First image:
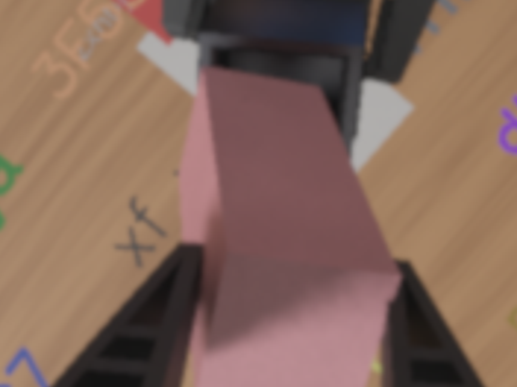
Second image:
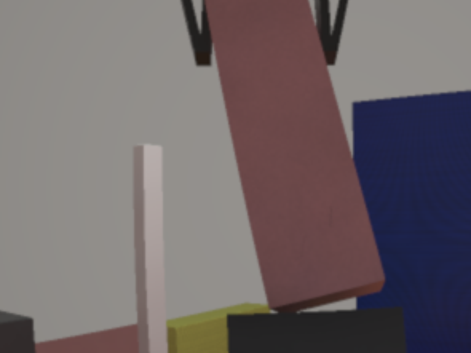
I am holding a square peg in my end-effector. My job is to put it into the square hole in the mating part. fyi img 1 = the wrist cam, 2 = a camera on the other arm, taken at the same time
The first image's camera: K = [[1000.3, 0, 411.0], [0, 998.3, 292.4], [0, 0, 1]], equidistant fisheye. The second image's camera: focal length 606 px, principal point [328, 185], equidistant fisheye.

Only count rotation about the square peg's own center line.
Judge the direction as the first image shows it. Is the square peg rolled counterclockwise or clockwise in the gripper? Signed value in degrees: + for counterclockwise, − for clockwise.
-10
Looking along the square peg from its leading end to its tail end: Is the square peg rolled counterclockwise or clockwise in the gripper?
counterclockwise
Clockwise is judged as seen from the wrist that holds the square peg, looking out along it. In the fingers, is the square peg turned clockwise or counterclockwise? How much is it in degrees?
10 deg clockwise
